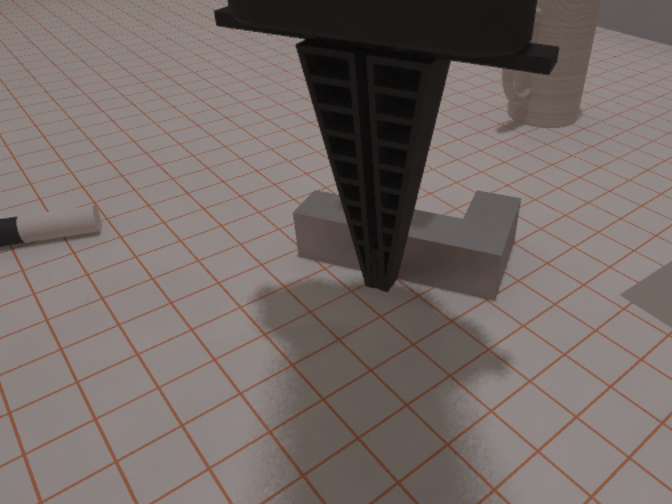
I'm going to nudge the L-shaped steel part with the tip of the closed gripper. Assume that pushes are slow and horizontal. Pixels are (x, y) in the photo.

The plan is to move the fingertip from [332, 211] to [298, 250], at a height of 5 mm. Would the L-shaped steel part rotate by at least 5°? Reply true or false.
true
